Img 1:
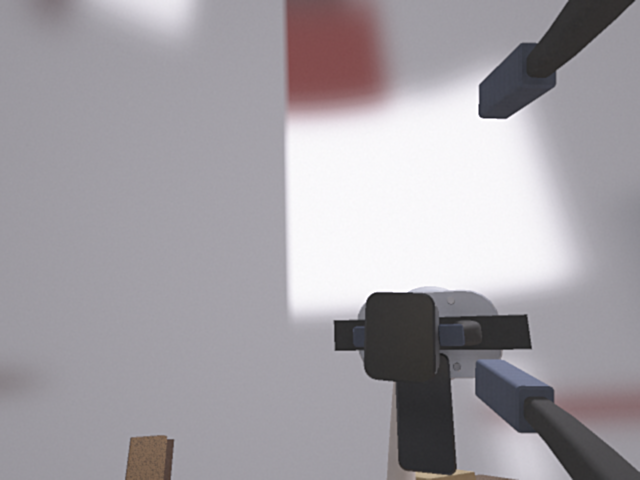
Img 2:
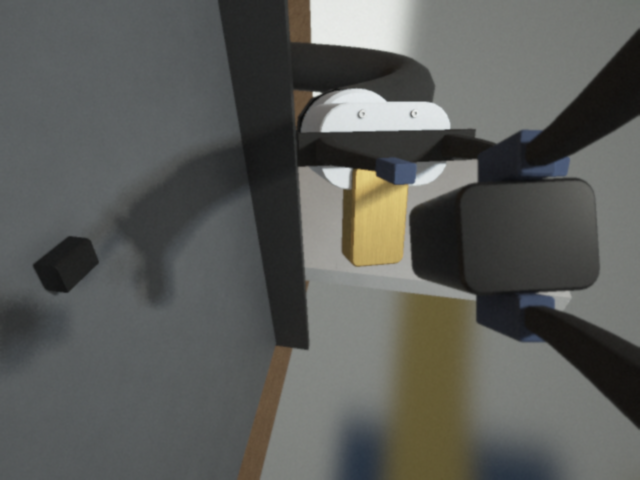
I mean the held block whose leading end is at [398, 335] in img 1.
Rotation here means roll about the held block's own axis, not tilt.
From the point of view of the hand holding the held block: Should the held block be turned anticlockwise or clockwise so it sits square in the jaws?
Clockwise
